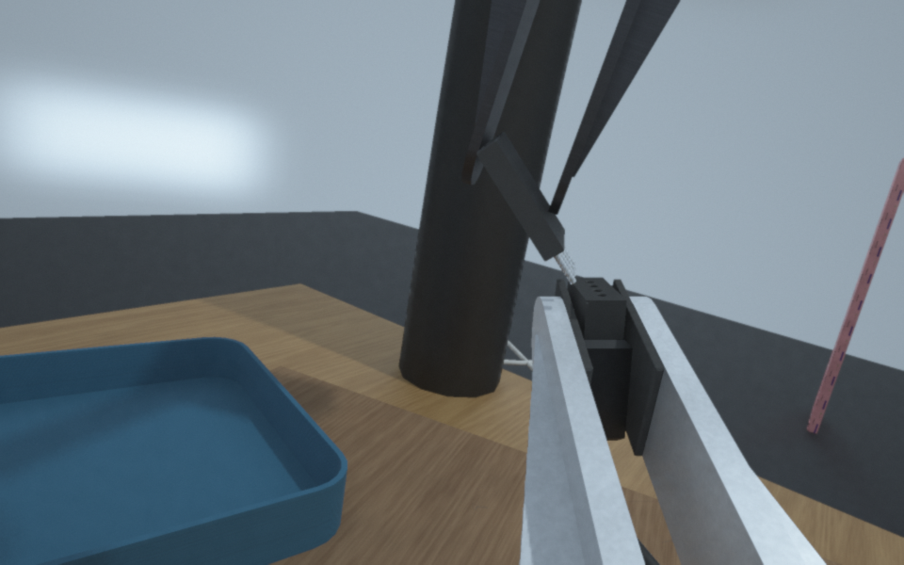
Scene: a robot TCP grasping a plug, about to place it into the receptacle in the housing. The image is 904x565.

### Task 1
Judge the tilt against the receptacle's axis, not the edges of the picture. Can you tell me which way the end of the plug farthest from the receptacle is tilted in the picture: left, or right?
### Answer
Left
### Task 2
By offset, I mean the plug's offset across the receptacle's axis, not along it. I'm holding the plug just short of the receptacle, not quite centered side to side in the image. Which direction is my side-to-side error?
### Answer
Leftward.
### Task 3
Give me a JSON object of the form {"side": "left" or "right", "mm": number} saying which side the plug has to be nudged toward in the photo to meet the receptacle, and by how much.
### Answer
{"side": "right", "mm": 4.7}
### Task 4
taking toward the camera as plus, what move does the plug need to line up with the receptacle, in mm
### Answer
-1.5 mm
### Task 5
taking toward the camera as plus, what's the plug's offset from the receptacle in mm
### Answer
+1.5 mm
